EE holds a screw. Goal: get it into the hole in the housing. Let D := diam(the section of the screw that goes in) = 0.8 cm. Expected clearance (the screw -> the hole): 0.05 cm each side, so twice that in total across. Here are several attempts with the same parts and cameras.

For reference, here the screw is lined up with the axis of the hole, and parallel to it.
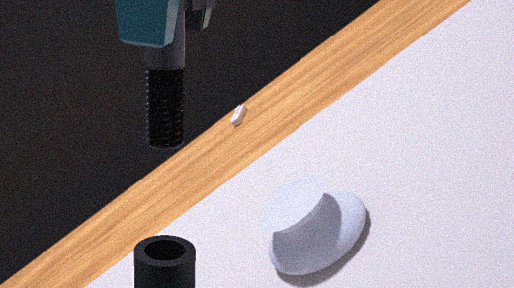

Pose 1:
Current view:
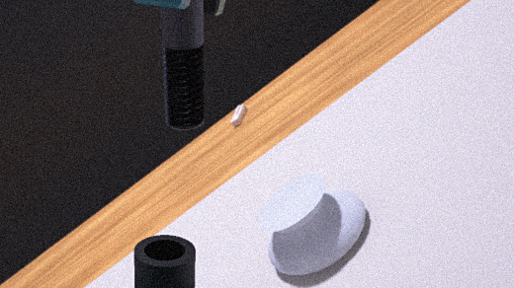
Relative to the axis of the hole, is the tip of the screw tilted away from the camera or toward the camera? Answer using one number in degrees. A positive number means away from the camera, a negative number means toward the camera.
+9

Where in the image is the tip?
[184, 121]

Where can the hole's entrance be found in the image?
[164, 249]

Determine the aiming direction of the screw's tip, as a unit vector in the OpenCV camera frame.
[0.04, 0.90, 0.43]
